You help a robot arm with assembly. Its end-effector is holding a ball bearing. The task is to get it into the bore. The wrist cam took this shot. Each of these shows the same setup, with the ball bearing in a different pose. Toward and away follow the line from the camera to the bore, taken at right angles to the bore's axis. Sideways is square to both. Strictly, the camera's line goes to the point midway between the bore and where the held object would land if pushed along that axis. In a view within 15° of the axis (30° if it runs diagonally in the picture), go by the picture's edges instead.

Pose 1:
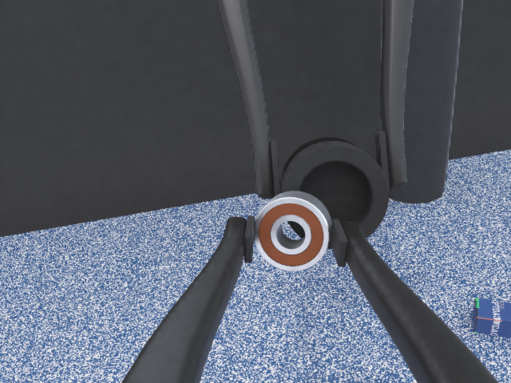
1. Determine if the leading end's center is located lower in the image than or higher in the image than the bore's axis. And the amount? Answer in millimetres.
lower, 9.1 mm
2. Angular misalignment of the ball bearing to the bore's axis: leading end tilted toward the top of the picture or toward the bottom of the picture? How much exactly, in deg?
0°

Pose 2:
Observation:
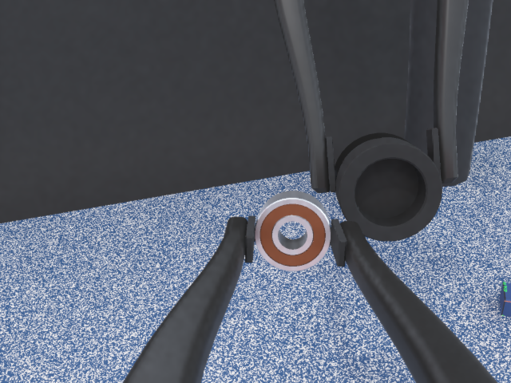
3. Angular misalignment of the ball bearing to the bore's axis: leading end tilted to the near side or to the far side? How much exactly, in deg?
far side, 2°

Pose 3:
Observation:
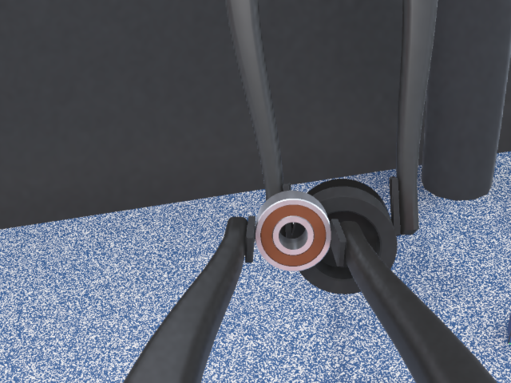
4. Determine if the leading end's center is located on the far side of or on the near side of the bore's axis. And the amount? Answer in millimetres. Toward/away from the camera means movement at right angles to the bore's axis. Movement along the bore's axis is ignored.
near side, 7.5 mm
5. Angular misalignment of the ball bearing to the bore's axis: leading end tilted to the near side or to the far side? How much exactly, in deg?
far side, 1°

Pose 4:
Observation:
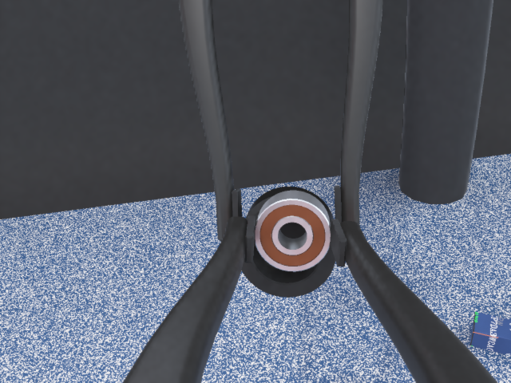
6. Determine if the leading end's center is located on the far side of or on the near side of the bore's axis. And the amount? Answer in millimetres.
near side, 13.2 mm
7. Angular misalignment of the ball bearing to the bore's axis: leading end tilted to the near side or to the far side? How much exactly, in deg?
far side, 1°

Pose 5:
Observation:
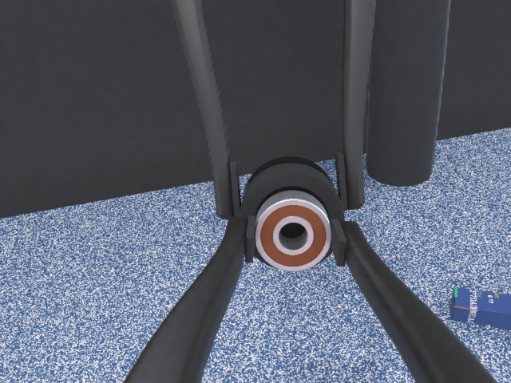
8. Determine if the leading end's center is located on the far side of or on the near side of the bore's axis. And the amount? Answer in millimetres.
0.0 mm
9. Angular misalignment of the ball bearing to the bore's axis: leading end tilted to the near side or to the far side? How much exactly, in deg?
0°
